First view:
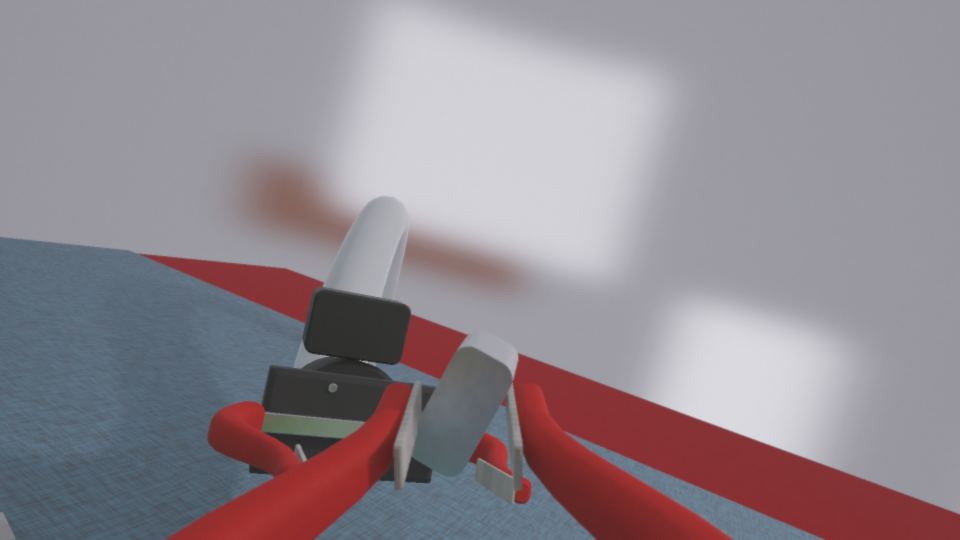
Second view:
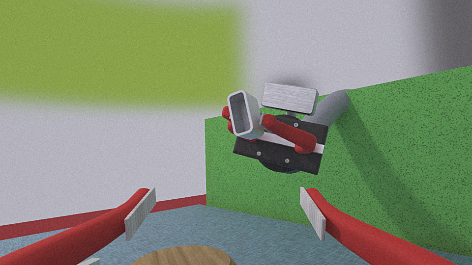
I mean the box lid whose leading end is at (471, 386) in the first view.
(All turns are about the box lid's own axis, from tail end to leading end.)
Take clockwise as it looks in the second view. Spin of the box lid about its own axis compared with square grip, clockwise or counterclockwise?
counterclockwise
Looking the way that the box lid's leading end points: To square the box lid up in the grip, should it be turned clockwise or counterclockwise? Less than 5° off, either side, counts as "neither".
counterclockwise
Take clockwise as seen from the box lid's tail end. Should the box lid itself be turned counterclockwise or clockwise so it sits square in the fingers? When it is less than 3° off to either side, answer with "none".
counterclockwise
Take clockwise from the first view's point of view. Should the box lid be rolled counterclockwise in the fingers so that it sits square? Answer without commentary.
yes
